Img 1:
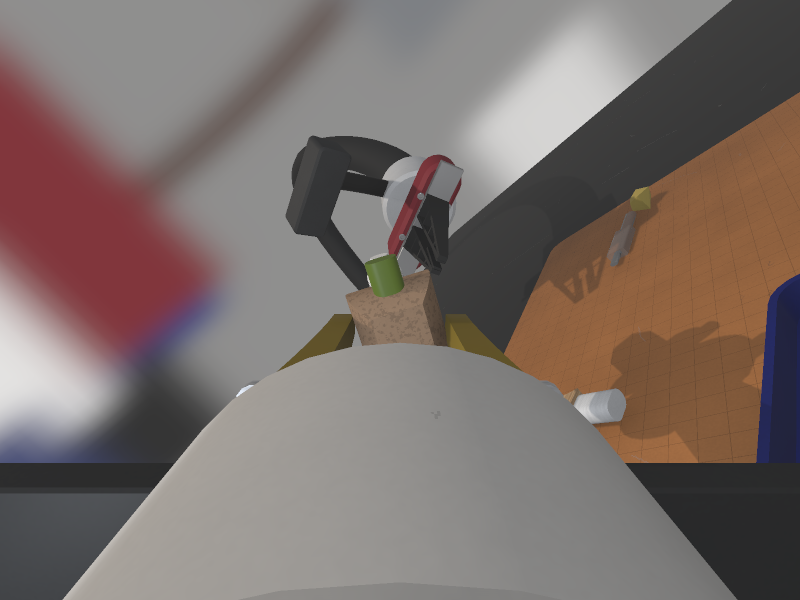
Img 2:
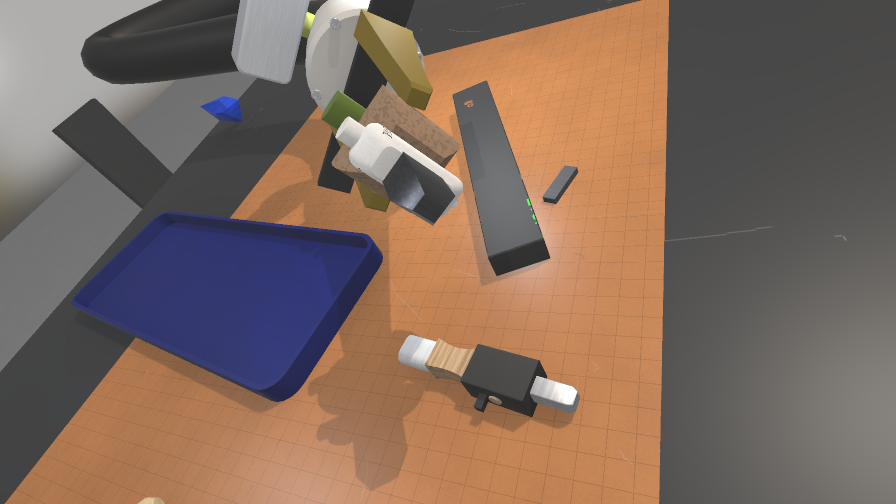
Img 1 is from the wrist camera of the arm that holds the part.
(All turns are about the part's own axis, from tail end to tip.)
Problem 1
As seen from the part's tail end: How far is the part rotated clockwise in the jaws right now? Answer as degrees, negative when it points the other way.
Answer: -16
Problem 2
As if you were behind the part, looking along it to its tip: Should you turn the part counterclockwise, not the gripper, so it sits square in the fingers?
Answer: no
